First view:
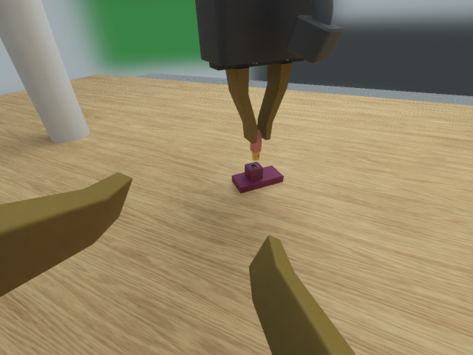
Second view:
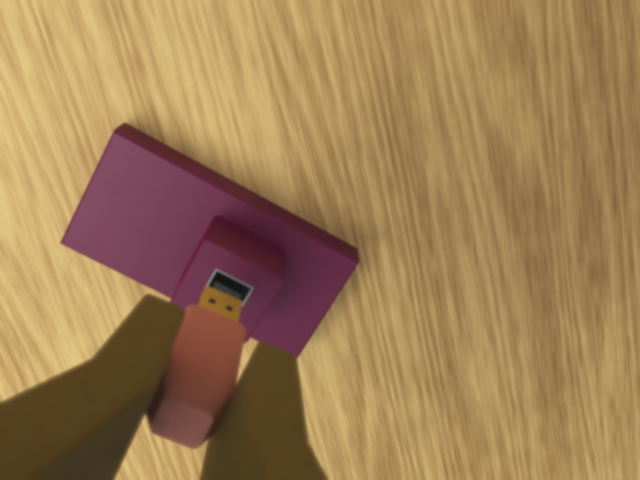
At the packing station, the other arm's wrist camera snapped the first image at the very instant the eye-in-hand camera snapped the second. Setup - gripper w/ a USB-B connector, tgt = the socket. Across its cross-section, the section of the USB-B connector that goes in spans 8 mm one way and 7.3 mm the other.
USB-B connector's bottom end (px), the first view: (255,159)
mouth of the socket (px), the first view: (253,165)
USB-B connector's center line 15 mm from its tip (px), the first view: (255,148)
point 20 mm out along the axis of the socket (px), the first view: (254,152)
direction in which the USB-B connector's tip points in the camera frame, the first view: [0.01, 0.82, 0.57]
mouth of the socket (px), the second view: (225,293)
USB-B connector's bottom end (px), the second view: (217,307)
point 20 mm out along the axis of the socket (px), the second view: (214,337)
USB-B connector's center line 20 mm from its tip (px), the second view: (201,357)
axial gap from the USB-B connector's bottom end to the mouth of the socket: 11 mm
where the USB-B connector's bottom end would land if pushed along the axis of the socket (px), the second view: (223,285)
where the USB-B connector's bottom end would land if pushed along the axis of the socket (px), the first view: (255,166)

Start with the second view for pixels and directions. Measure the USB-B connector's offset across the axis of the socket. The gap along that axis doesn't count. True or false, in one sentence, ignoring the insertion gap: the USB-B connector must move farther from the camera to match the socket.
True, it must move farther from the camera.

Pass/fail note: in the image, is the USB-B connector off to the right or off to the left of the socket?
Off to the left

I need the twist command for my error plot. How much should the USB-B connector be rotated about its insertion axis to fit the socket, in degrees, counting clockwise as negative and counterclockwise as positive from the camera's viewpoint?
-4°

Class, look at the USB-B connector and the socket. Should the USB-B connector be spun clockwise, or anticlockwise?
clockwise

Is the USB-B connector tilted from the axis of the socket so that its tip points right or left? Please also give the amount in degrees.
1° right

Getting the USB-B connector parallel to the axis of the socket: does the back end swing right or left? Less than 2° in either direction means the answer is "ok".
ok
